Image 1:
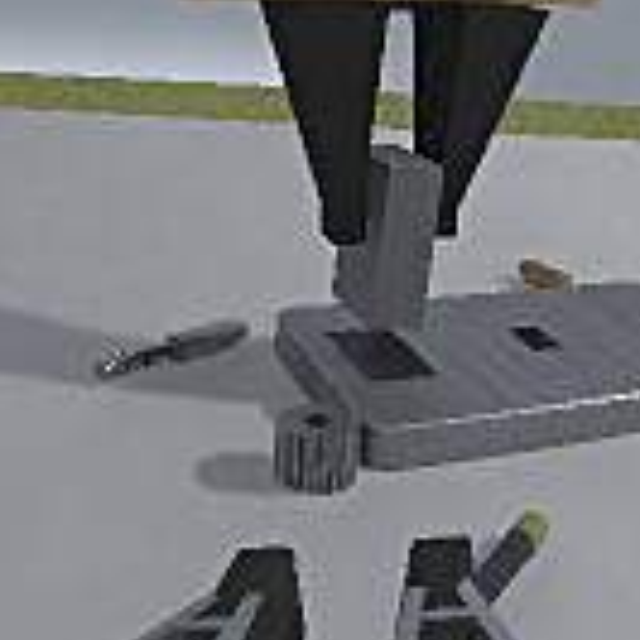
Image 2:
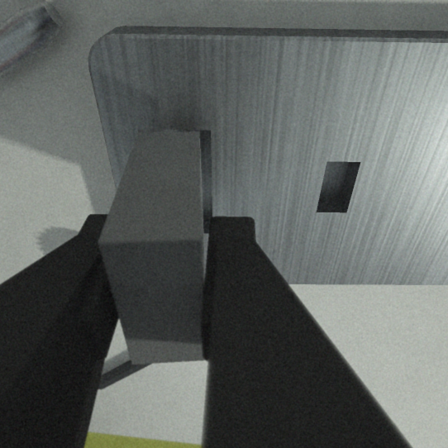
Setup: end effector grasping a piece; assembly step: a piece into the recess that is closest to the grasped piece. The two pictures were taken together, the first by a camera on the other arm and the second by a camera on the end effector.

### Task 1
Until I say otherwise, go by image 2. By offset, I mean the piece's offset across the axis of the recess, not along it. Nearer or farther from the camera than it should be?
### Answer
nearer
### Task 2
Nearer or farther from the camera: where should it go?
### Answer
farther
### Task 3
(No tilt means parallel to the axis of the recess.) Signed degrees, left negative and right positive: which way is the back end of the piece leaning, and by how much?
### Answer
+3°
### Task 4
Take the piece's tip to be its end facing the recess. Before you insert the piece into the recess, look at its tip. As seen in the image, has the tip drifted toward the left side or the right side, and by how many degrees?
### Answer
The left side, 3 degrees
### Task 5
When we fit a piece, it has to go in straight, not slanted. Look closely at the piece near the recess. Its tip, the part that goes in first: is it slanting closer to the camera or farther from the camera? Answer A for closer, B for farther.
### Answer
B
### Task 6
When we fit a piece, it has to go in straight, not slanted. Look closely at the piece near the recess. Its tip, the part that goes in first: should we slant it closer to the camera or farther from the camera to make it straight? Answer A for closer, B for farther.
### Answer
A
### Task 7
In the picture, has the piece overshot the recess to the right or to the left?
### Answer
It has overshot to the left.
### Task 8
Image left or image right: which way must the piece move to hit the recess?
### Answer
Image right
